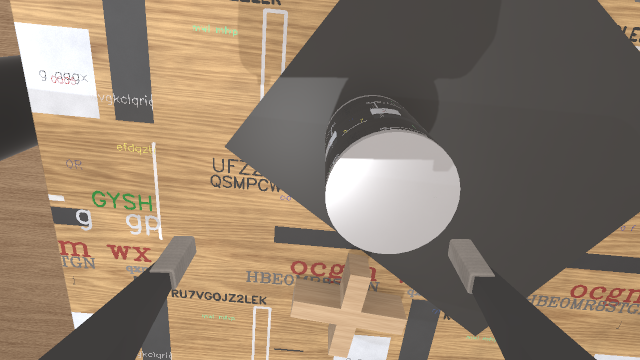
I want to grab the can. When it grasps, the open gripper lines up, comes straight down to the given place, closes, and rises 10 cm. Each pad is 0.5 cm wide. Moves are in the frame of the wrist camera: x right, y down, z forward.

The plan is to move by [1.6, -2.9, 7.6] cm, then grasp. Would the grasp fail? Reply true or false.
true

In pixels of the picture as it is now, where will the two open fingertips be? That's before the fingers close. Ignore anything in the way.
[263, 175] and [432, 177]

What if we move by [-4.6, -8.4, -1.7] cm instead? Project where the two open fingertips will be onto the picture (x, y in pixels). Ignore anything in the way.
[52, 18] and [335, 21]

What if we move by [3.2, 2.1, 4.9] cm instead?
[285, 267] and [476, 270]

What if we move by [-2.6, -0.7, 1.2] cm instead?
[144, 222] and [378, 225]

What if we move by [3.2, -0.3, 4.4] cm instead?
[284, 224] and [480, 226]
